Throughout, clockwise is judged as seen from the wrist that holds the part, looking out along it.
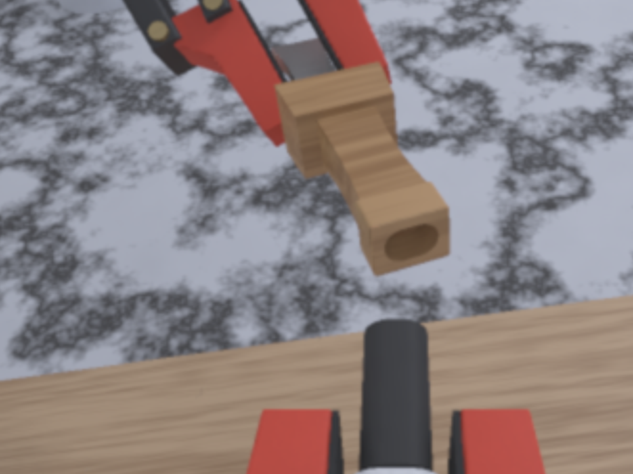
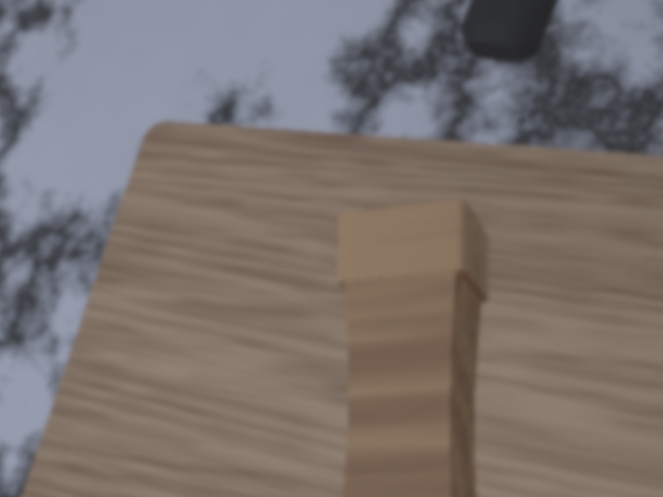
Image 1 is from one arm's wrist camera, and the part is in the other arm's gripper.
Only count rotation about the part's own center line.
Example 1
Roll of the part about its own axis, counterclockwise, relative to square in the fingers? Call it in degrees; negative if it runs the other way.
18

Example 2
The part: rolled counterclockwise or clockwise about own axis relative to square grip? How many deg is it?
counterclockwise, 18°
